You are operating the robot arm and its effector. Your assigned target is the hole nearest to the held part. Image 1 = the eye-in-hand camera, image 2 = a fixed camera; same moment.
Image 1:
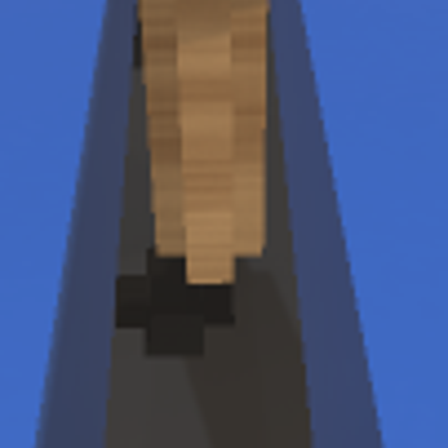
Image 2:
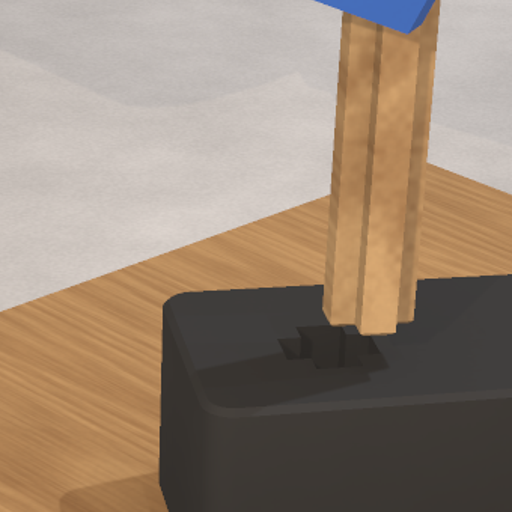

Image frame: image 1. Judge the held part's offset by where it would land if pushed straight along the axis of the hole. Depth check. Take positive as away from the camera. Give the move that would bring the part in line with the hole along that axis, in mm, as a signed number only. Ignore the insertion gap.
-3.8
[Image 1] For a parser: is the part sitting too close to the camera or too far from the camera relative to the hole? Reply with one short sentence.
It is too far from the camera.
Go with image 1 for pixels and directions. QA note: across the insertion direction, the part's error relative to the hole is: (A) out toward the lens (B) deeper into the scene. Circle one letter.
B
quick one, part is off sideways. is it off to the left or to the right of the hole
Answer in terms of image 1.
to the right
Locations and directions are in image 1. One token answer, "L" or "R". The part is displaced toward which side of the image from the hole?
R
